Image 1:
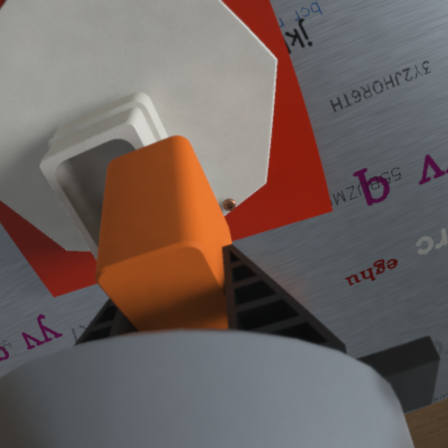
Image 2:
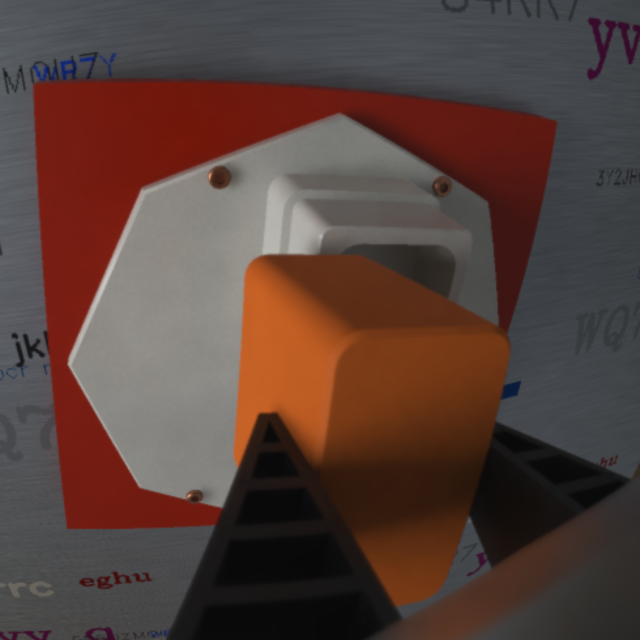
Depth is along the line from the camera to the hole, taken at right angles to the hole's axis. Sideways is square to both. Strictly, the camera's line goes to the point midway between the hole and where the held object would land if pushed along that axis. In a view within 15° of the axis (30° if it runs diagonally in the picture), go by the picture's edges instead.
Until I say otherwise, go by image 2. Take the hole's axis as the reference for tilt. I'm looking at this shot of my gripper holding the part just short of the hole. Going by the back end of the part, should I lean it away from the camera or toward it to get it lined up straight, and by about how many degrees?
Away from the camera, 9.5°
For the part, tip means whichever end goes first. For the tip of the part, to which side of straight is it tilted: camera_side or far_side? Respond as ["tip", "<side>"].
["tip", "far_side"]
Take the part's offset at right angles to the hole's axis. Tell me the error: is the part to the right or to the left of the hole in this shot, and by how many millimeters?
To the left, 14.8 millimeters
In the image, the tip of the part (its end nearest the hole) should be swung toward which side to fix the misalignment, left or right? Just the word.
right
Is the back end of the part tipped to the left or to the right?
right
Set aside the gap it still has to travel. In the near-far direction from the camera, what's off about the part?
It's too near the camera.
